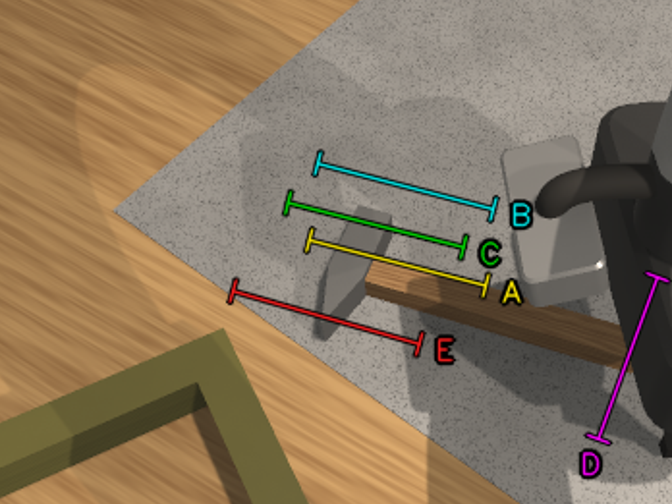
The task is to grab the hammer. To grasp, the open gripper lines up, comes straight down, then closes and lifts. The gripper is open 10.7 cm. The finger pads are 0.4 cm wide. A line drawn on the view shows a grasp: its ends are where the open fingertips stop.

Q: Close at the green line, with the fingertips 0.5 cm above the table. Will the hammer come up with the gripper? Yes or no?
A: Yes
